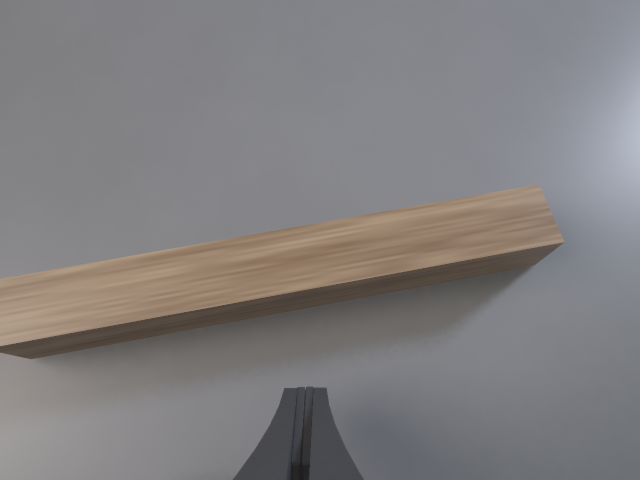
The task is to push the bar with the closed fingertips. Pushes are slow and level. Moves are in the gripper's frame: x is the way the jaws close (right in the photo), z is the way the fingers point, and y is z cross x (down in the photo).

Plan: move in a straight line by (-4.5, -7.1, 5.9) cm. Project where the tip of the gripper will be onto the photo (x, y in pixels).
(194, 164)

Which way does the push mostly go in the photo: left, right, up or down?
up

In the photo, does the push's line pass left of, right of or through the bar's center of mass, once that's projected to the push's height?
Left of it

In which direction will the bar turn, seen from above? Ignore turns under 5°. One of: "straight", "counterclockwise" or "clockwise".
clockwise

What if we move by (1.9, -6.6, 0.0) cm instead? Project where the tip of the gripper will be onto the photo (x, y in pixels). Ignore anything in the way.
(369, 201)
